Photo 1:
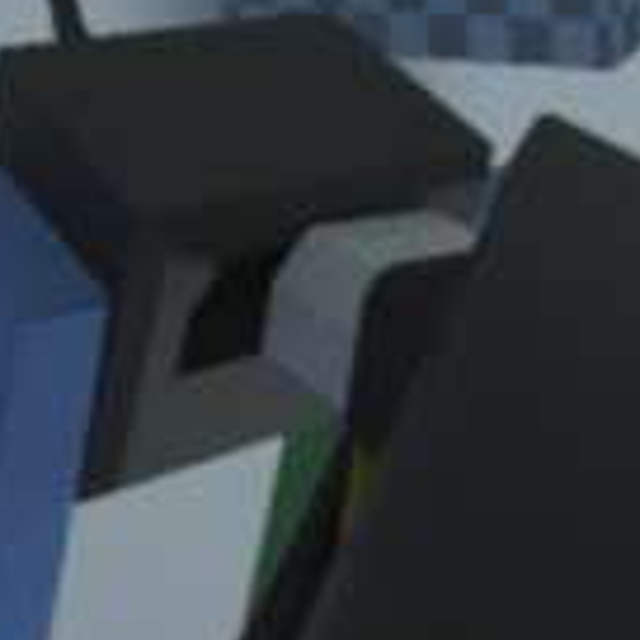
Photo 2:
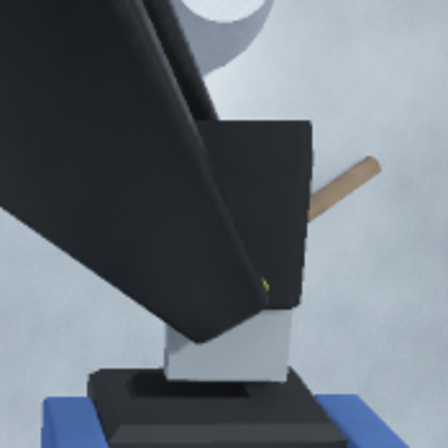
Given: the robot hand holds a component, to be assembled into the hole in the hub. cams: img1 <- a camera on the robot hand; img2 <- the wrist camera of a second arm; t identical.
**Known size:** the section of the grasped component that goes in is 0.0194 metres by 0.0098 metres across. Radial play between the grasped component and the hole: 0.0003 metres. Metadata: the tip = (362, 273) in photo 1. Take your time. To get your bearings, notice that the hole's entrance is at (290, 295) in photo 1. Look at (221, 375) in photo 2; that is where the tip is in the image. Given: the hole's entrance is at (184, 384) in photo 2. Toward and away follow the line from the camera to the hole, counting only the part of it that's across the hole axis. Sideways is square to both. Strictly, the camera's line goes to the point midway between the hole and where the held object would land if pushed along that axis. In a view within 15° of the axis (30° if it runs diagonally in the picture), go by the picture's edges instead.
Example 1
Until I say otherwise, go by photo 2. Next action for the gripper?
Tilt the component's rear end 2.6° right and 11.7° toward the camera, pivoting on its tip. Roll it 4.4° counterclockwise, as seen from its rear end. Shift the component 6 mm left and 3 mm toward the camera. Then slide it straight in.

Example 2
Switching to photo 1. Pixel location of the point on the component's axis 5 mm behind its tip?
(398, 296)

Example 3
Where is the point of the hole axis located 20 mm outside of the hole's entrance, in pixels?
(432, 452)

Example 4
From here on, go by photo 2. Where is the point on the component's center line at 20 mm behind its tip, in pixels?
(229, 257)

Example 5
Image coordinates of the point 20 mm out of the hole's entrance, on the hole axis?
(196, 272)

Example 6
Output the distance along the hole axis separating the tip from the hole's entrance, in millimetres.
1 mm

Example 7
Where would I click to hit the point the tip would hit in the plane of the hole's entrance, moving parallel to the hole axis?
(220, 381)

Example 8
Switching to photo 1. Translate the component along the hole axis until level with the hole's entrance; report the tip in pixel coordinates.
(355, 266)

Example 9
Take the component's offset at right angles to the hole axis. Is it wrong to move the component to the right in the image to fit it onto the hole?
Yes

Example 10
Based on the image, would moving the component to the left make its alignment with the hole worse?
No
